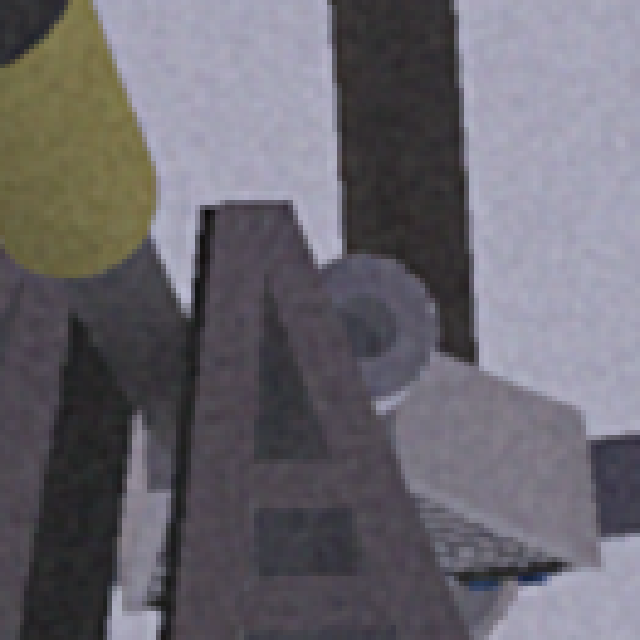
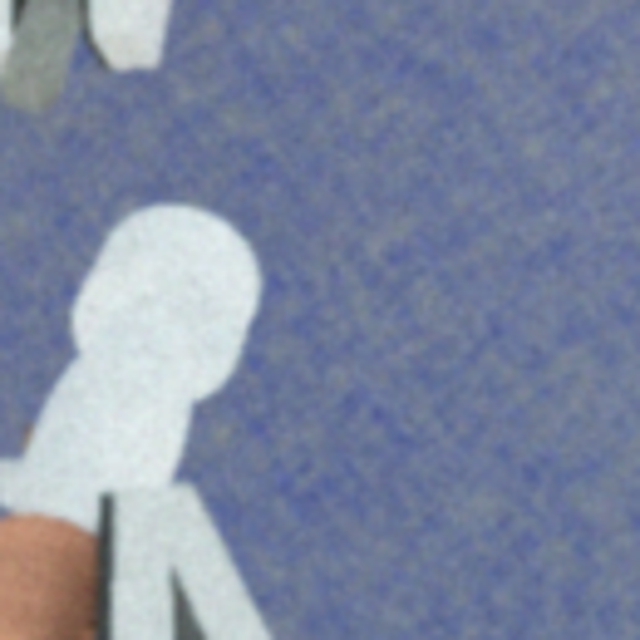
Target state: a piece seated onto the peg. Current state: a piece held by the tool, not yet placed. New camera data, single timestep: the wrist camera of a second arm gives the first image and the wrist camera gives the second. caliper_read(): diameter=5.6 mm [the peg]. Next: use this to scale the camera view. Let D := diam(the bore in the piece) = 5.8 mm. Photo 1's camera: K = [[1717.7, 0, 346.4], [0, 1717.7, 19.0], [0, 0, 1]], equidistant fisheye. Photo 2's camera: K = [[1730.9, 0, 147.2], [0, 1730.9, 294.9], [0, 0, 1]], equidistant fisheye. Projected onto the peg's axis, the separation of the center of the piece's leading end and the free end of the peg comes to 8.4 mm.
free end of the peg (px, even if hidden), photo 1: (221, 480)
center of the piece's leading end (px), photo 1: (364, 327)
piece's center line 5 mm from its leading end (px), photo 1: (354, 339)
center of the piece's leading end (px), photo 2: (180, 274)
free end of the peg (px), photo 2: (29, 83)
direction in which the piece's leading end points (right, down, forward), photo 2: [0.24, -0.52, 0.82]
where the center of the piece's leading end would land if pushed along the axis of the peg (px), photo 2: (182, 236)
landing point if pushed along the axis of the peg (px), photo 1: (358, 294)
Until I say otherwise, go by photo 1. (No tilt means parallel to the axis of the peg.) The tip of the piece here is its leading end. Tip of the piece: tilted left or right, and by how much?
Right by 10.2°
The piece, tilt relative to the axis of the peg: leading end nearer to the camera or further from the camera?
nearer
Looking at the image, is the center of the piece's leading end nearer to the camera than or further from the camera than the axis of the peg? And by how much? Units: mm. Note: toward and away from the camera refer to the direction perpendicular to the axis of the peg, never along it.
further, 11.9 mm
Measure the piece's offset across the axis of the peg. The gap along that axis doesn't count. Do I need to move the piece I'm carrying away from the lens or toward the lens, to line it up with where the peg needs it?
I need to move it toward the lens.
